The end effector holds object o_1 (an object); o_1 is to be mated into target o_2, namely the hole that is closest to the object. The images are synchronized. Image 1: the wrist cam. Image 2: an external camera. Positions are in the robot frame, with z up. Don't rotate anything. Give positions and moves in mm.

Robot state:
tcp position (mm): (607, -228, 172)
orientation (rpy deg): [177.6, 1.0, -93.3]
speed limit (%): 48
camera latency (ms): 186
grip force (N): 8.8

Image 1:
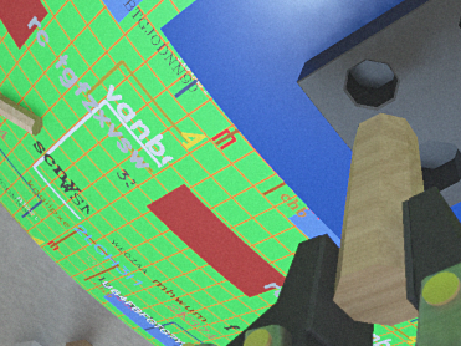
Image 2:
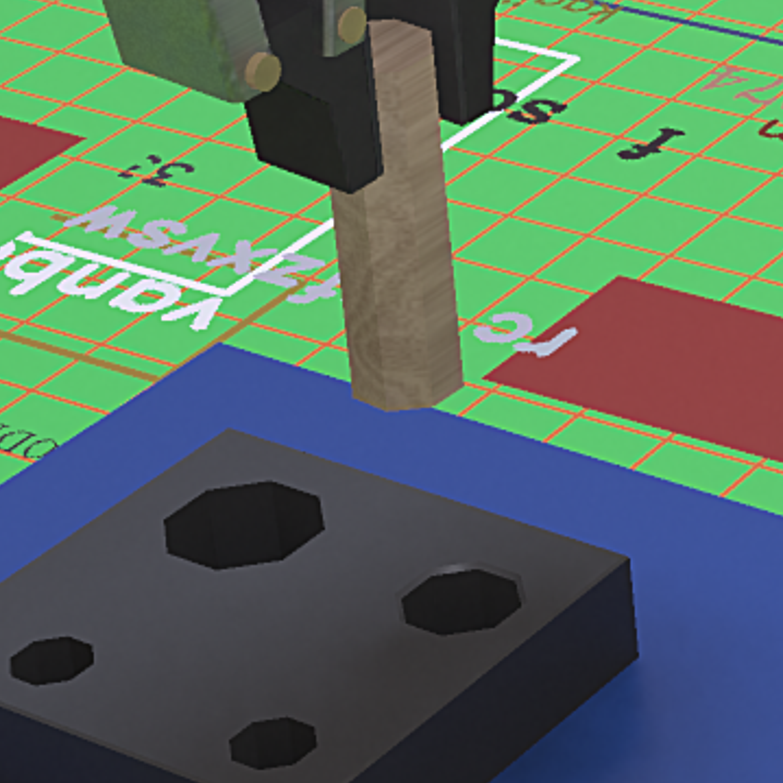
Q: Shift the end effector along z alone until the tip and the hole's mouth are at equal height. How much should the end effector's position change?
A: (0, 0, -37)
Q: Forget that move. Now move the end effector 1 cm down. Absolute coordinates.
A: (607, -228, 162)
